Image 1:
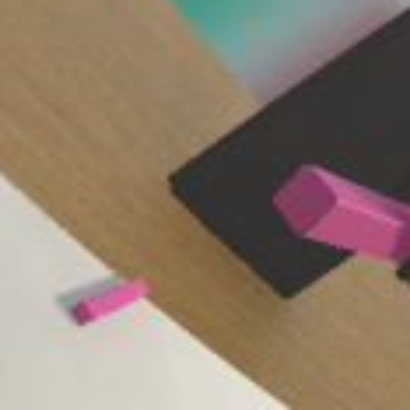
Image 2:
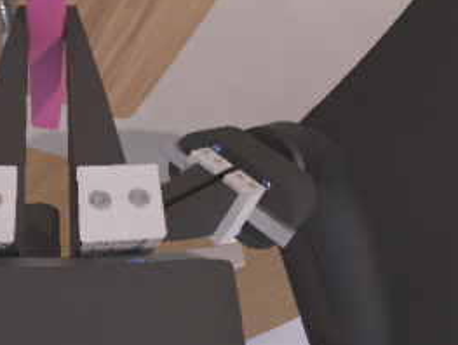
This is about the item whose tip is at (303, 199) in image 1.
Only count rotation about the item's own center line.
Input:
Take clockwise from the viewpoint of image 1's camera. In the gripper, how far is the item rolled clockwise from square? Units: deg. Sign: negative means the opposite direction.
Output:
-9
